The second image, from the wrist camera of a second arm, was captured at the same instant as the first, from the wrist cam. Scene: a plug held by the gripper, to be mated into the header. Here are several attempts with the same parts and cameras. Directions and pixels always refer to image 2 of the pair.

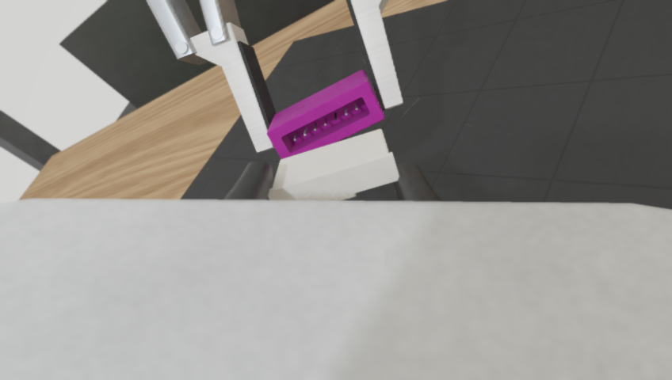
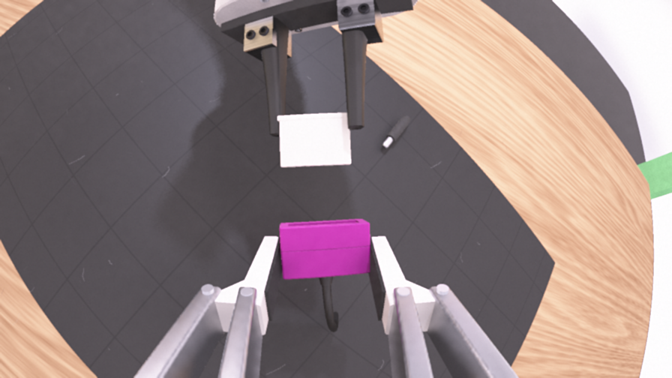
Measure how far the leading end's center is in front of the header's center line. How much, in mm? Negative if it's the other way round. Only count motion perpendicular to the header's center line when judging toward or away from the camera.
-1.7
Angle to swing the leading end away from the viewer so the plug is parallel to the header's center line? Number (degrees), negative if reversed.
0
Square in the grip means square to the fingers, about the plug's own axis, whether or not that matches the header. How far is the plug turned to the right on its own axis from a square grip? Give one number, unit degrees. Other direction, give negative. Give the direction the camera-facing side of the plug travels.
+19
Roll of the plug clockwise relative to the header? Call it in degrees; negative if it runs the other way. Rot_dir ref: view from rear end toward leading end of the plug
+9
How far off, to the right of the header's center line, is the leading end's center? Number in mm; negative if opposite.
-2.5
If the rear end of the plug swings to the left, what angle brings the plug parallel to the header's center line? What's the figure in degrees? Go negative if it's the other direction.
0
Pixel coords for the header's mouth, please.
(323, 223)

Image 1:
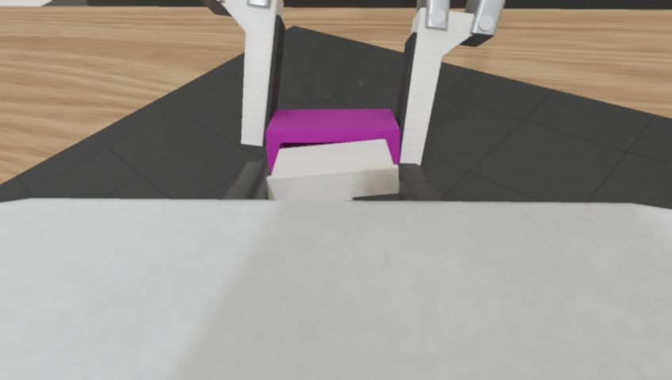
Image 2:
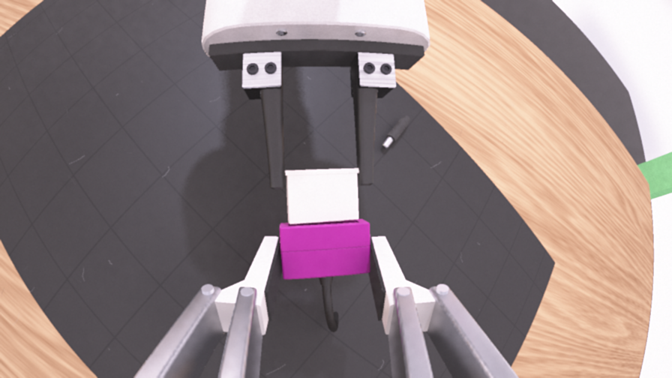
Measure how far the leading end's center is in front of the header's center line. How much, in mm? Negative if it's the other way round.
+0.1
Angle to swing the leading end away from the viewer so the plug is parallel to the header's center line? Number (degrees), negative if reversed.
0
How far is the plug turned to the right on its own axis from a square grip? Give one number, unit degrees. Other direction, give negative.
+6
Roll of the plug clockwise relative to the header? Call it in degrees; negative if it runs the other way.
-5
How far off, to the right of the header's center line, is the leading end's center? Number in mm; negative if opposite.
0.0
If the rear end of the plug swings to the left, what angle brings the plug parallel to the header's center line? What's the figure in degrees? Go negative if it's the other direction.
0
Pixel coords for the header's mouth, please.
(323, 223)
